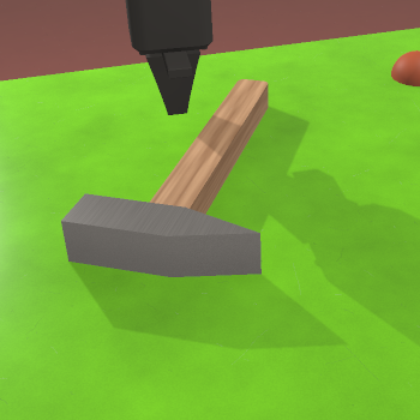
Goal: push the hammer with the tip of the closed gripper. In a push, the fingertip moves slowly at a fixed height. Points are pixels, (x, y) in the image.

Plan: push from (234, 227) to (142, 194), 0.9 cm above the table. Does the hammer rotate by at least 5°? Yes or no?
Yes
